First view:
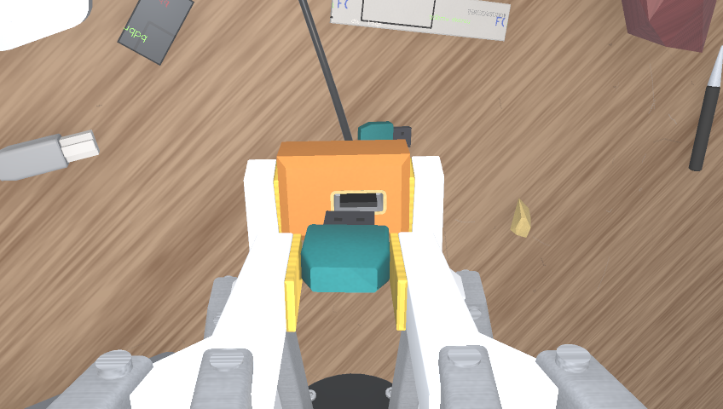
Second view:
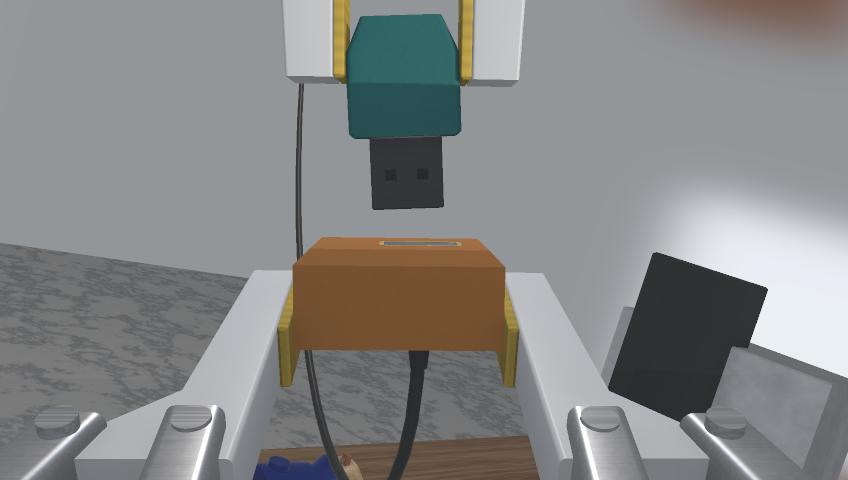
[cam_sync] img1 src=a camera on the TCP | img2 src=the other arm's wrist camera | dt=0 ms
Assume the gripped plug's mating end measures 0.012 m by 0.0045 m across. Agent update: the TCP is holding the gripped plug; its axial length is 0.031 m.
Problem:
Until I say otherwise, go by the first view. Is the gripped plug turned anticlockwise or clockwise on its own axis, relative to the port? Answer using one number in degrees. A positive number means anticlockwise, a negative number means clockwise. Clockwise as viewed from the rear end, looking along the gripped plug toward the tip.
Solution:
-1
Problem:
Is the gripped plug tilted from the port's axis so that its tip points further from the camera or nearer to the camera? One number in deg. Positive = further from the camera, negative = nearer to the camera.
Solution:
0
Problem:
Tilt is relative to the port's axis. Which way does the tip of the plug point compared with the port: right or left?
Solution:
Right
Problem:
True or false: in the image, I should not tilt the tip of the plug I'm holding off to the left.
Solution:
False
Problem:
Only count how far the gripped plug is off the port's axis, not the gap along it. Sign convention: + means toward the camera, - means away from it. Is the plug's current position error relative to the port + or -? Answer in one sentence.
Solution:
The error is -.
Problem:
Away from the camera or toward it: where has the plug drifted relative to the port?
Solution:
Away from it
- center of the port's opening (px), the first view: [358, 202]
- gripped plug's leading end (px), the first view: [350, 219]
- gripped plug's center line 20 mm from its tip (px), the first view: [346, 254]
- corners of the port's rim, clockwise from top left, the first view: [333, 193], [383, 192], [383, 211], [334, 212]
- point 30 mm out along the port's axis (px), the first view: [361, 254]
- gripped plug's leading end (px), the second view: [408, 208]
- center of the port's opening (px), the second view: [420, 243]
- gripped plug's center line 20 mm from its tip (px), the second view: [403, 88]
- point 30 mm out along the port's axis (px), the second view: [422, 67]
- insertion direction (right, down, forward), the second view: [-0.02, 0.99, 0.11]
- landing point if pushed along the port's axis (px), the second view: [407, 244]
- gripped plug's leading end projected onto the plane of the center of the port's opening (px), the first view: [350, 209]
